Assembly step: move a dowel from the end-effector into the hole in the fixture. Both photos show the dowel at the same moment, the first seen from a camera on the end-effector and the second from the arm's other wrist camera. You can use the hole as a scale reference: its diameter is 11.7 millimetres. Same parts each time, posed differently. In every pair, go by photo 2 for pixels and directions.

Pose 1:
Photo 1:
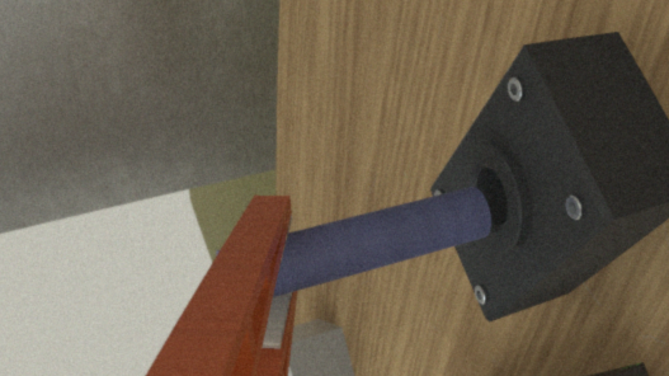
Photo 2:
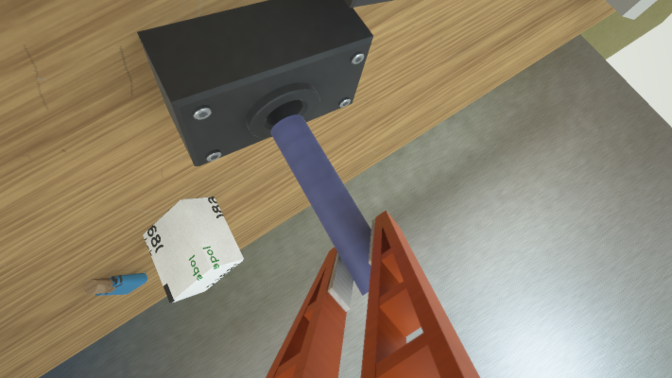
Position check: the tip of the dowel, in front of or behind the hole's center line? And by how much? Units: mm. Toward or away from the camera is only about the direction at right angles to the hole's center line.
In front, 3.5 mm

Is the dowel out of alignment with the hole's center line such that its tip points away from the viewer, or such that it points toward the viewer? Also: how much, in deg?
0°

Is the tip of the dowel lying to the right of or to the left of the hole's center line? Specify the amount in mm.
Left, 1.4 mm

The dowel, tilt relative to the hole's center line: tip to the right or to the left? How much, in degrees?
0°

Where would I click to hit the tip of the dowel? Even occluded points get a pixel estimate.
(287, 125)

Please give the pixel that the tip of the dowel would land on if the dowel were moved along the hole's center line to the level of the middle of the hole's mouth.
(279, 112)

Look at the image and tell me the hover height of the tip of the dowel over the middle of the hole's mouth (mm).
4.7 mm

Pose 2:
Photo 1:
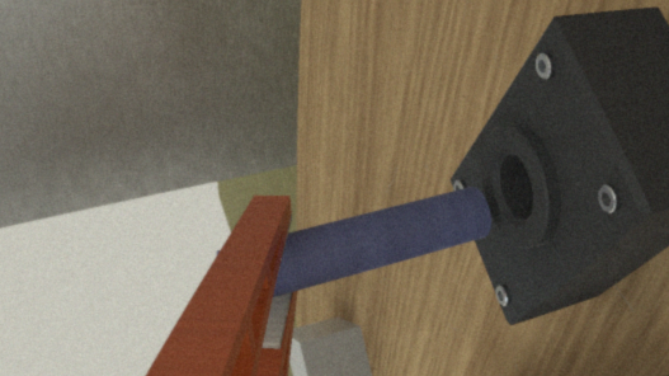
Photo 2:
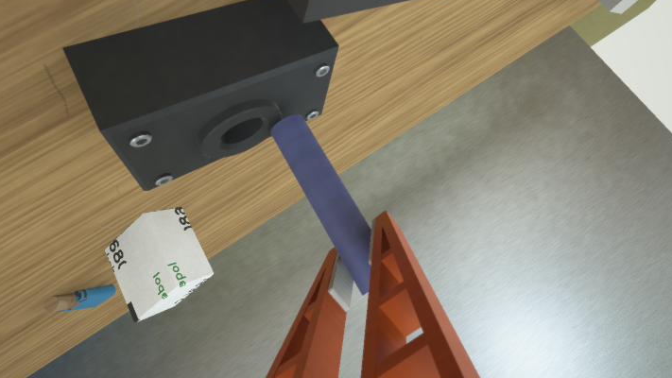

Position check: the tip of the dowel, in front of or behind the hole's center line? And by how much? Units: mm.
Behind, 3.8 mm

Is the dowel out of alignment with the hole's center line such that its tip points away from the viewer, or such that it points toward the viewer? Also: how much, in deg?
Away, 2°

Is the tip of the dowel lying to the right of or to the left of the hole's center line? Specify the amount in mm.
Right, 10.8 mm

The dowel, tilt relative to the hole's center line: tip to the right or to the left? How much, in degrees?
Right, 1°

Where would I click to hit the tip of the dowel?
(287, 125)

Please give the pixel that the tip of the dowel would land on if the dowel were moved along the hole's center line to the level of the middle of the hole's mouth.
(283, 119)

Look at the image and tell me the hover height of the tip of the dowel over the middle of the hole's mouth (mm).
2.3 mm

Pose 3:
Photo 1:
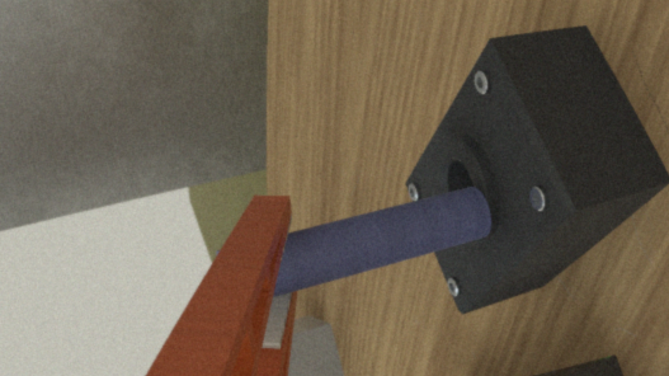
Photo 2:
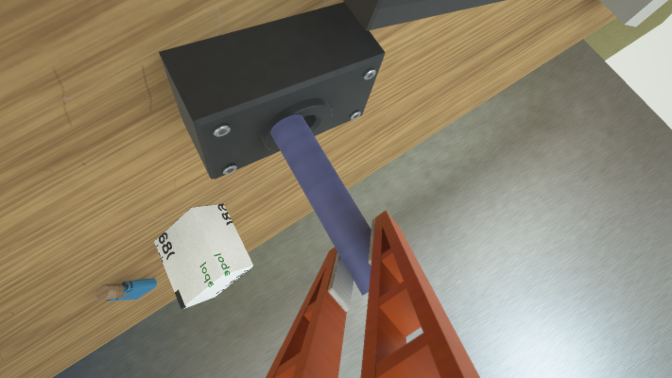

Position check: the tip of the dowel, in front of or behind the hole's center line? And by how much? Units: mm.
In front, 8.2 mm

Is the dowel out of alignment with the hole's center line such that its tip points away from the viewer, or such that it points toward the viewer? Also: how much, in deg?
0°

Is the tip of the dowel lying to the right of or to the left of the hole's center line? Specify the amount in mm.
Left, 2.7 mm

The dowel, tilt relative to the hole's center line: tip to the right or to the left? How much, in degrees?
0°

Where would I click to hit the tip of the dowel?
(287, 125)

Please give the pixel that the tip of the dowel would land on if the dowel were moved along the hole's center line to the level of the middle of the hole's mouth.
(286, 123)

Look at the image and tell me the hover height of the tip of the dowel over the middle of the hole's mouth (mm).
0.7 mm

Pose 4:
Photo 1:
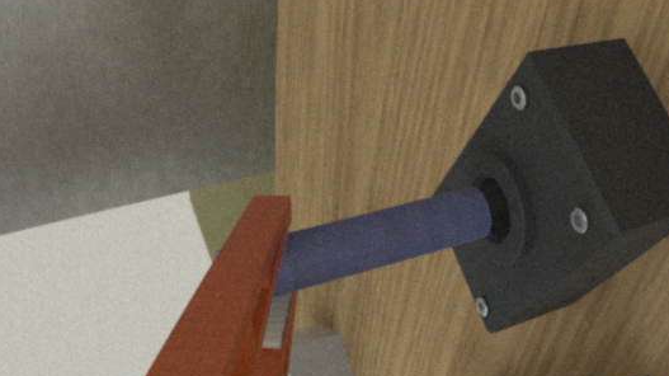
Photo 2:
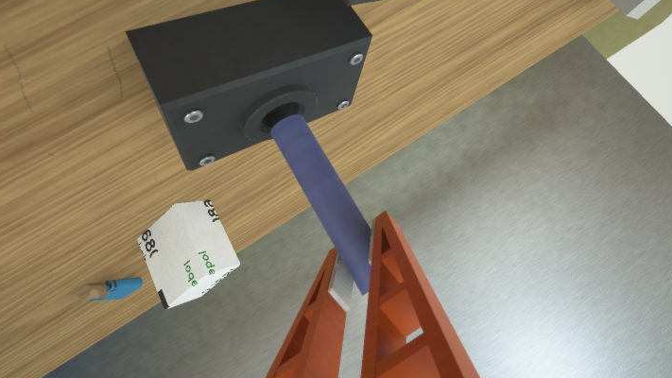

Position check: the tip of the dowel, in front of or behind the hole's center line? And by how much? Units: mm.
0.0 mm

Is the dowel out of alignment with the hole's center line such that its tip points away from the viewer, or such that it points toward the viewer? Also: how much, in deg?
0°

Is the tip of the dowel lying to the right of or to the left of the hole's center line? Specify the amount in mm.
0.0 mm

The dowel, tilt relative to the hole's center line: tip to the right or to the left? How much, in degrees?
0°

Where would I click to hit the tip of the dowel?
(287, 125)

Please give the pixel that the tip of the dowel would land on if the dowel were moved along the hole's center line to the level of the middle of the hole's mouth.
(282, 117)

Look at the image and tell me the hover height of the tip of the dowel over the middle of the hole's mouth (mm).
2.9 mm

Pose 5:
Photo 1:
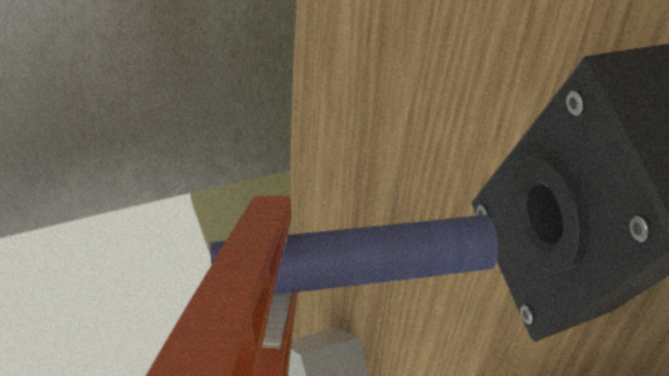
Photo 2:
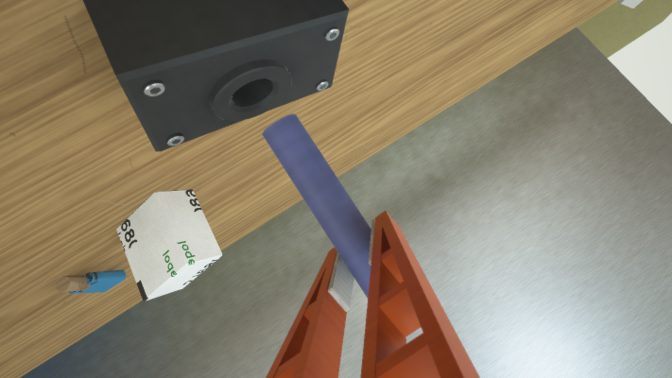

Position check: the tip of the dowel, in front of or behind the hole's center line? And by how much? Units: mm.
In front, 1.2 mm

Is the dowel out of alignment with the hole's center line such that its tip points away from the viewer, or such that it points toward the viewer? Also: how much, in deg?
Toward, 13°

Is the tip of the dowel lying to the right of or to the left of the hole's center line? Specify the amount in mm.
Right, 1.7 mm

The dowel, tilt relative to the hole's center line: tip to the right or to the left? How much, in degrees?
Left, 3°

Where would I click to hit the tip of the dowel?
(279, 124)

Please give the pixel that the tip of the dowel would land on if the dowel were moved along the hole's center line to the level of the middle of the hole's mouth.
(259, 90)

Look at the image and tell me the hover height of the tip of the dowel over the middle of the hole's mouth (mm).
11.5 mm
